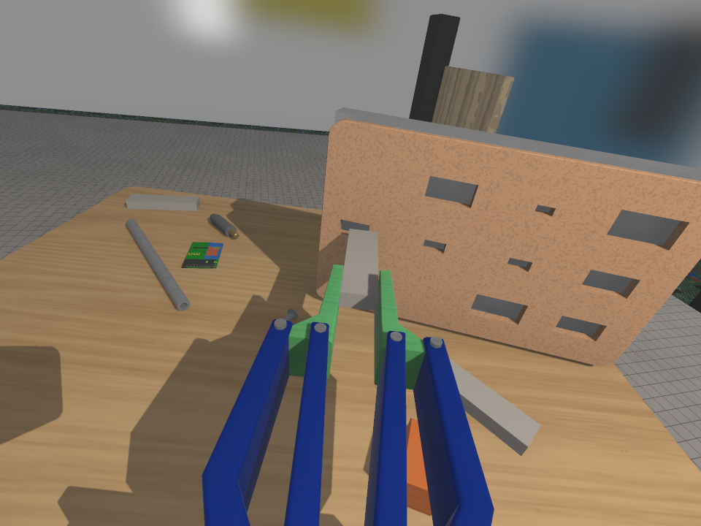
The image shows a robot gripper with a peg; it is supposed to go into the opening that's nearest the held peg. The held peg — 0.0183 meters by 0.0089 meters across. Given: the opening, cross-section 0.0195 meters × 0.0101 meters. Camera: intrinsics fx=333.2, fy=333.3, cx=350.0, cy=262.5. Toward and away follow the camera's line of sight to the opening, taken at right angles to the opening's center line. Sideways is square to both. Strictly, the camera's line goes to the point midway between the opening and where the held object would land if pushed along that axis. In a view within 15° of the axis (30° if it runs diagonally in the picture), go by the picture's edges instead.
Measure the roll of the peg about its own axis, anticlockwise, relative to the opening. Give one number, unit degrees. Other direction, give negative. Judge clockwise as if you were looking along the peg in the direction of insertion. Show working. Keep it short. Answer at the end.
Across its tip, its midline runs from (348, 234) to (376, 237)
Matched to the opening, that would run from (348, 234) to (376, 238)
So it's rolled about 2° anticlockwise
Answer: 2

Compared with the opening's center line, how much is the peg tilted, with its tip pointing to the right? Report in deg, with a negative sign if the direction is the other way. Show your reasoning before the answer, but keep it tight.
Tip at (362, 236)
50 mm back along its center line: (359, 281)
If it were straight, that would be at (345, 278)
The difference has a component of 14.8 px to the right
At about 1.9 px/mm, that's 14.8 / 1.9 = 7.8 mm
Its tail end leans asin(7.8 / 50) = 9° that way, so its tip points to the left
Answer: -9

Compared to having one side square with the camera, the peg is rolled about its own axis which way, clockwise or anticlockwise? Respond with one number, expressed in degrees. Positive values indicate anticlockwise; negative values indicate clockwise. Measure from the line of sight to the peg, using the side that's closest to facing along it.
-3

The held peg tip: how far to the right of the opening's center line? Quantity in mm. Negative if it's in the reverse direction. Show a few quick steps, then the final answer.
Tip at (362, 236), opening at (354, 229)
Gap along the axis ≈ 1.7 mm
Pushed straight in, it lands at (363, 235)
Its miss has a component of 10.7 px to the right
Scale that way ≈ 1.53 px/mm
Offset = 10.7 / 1.53 = 7.0 mm
Answer: 7.0

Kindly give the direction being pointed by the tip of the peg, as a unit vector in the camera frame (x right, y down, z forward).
[0.06, -0.54, 0.84]
